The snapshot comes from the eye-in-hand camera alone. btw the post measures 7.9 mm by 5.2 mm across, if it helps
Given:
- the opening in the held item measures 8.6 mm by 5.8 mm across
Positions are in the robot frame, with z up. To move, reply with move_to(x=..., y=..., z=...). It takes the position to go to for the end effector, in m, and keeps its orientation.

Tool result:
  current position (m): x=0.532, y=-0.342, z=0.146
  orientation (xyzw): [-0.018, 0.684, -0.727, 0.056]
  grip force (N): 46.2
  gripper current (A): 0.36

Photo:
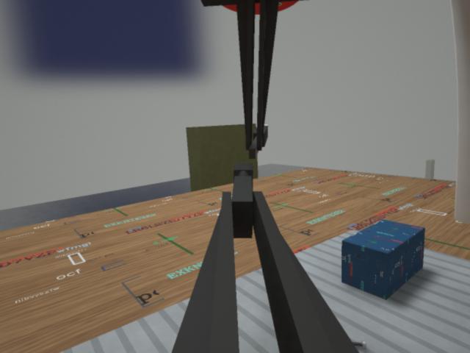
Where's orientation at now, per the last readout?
[-0.018, 0.684, -0.727, 0.056]
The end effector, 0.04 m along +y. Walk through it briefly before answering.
Now at x=0.532, y=-0.342, z=0.146
Move by x=0.000, y=0.040, z=0.000
x: 0.532 + 0.000 = 0.532
y: -0.342 + 0.040 = -0.302
z: 0.146 + 0.000 = 0.146
Final answer: move_to(x=0.532, y=-0.302, z=0.146)
